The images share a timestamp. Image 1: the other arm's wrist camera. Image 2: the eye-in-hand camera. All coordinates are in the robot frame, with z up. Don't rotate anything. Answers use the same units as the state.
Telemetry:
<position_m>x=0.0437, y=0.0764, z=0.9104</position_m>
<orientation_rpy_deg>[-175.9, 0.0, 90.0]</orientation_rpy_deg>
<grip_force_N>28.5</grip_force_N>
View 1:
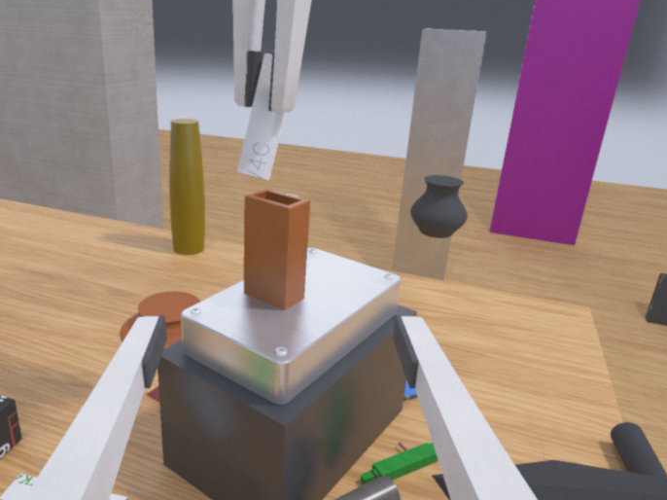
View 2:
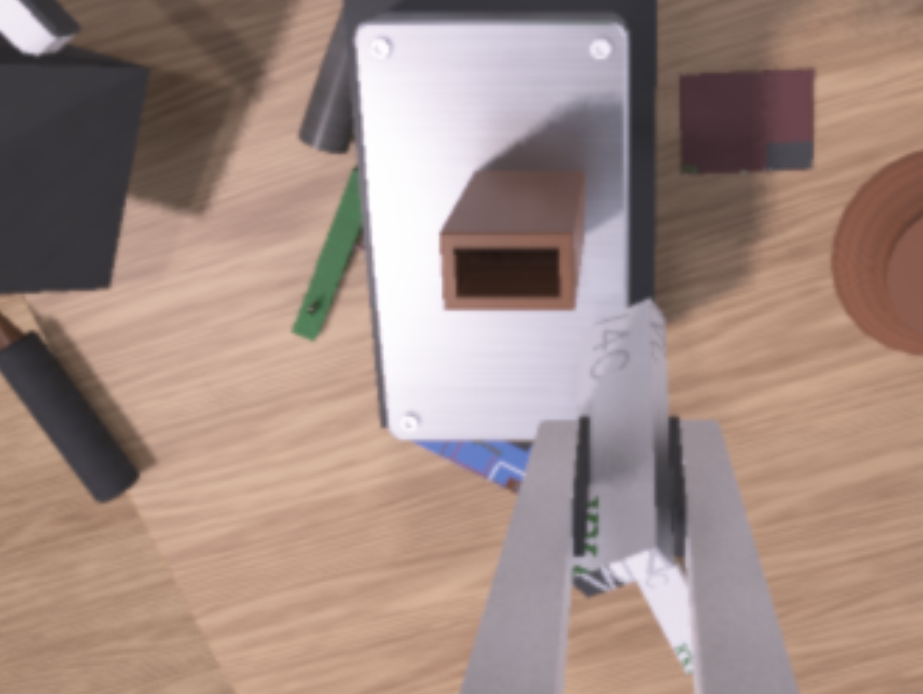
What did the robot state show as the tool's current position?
x=0.0437, y=0.0764, z=0.9104
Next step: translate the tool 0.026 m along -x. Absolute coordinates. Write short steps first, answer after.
Now at x=0.0437, y=0.0764, z=0.9104
Move by x=-0.0260, y=0.0000, z=0.0000
x: 0.0437 - 0.0260 = 0.0177
y: 0.0764 + 0.0000 = 0.0764
z: 0.9104 + 0.0000 = 0.9104
Answer: x=0.0177, y=0.0764, z=0.9104
